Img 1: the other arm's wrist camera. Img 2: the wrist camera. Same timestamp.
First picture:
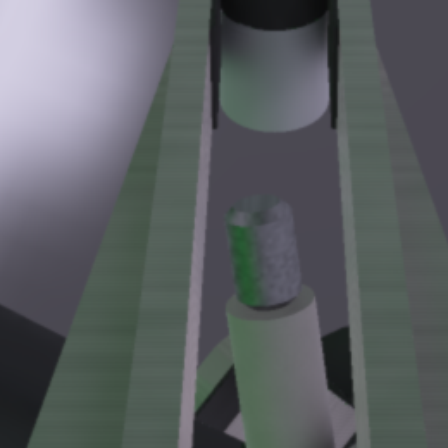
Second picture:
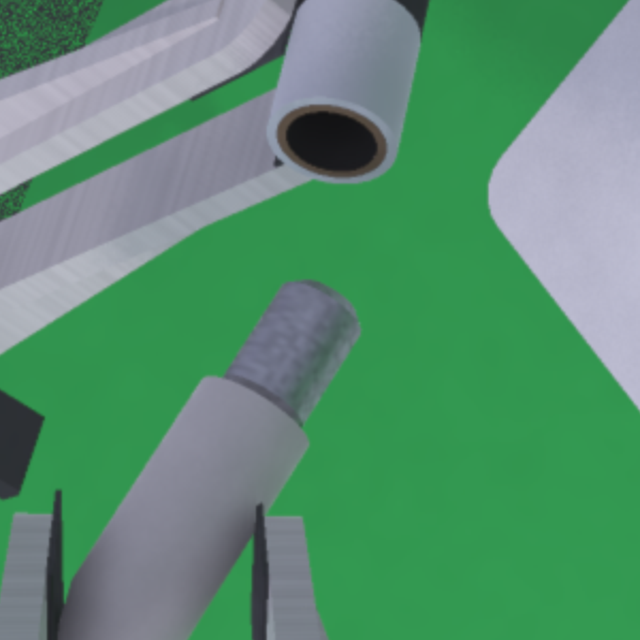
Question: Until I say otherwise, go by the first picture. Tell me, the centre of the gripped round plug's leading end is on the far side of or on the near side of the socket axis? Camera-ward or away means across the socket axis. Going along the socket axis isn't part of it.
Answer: Far side

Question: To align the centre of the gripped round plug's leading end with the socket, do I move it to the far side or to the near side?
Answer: Near side

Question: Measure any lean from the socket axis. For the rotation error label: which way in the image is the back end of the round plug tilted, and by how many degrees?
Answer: Right, 7°

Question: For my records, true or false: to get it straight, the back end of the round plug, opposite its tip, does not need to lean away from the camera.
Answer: False

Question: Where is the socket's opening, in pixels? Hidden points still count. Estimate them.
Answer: (274,98)

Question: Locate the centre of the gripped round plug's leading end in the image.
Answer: (256,203)

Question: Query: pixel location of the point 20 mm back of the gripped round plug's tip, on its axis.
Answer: (275,341)

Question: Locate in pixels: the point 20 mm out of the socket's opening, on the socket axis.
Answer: (274,218)

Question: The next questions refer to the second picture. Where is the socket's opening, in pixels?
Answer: (331,141)

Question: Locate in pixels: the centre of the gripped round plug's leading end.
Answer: (327,299)

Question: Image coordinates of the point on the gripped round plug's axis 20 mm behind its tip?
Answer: (222,464)

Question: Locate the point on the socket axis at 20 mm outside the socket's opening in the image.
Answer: (294,299)

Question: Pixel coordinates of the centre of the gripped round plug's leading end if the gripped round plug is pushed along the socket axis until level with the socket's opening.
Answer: (361,147)

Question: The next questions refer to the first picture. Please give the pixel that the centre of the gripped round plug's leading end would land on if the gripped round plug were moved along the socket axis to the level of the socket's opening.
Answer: (255,87)

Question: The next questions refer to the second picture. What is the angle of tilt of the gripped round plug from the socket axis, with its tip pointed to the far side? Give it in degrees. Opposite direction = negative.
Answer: -12
